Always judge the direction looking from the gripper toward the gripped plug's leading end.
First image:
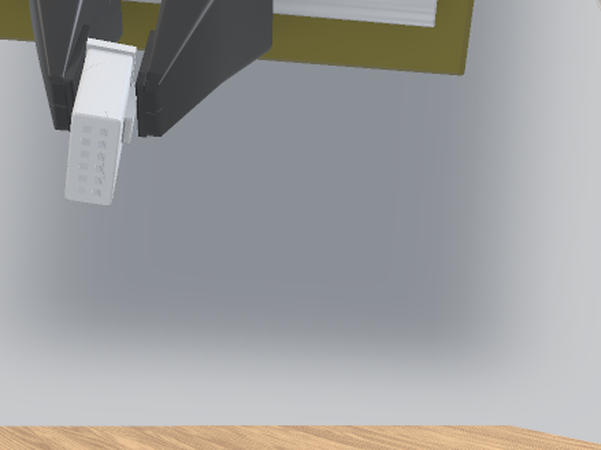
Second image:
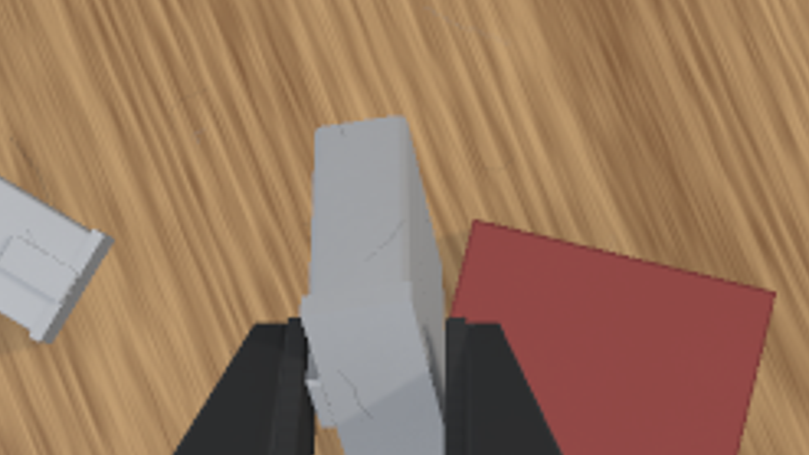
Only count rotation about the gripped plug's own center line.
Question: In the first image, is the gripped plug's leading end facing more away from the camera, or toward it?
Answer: Toward

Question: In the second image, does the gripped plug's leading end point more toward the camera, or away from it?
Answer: Away

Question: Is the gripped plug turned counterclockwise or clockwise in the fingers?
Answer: Counterclockwise
